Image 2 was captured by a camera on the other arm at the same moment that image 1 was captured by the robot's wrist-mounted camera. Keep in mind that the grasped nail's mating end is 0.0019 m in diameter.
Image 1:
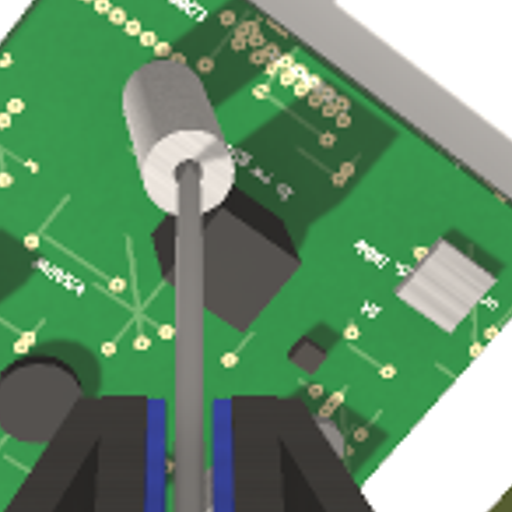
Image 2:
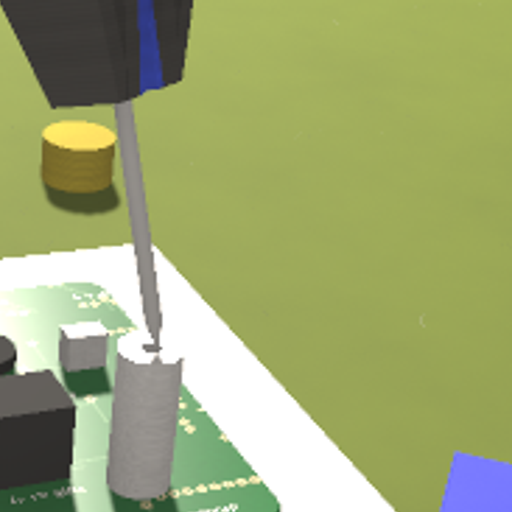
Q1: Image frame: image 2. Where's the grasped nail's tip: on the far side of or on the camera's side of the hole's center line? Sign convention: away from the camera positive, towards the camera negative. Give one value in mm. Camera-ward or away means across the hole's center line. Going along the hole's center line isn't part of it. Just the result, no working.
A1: -0.3

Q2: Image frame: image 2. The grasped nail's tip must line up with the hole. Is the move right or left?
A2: Left

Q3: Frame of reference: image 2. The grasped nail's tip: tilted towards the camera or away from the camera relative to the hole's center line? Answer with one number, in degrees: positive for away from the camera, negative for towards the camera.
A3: -14

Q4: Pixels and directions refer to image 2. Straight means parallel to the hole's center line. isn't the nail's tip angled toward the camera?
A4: yes

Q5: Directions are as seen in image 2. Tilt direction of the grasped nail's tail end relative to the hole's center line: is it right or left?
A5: Left

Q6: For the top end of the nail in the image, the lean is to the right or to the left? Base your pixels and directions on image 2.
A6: left
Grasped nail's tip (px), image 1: (189, 165)
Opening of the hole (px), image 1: (188, 173)
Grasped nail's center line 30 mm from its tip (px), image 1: (189, 483)
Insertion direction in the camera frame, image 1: [-0.13, -0.36, 0.93]
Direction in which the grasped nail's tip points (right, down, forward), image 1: [0.00, -0.63, 0.78]
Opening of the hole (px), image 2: (151, 347)
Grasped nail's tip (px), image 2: (157, 347)
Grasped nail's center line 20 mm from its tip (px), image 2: (129, 154)
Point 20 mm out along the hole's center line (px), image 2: (169, 167)
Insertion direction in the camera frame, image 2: [-0.09, 0.89, 0.45]
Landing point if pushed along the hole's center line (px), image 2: (157, 349)
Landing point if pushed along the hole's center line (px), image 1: (189, 164)

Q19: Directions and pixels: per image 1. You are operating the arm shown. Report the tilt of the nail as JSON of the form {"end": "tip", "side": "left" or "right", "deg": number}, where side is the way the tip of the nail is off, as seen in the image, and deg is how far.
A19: {"end": "tip", "side": "right", "deg": 12}

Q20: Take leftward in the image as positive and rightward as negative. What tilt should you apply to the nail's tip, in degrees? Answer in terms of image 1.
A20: 12°
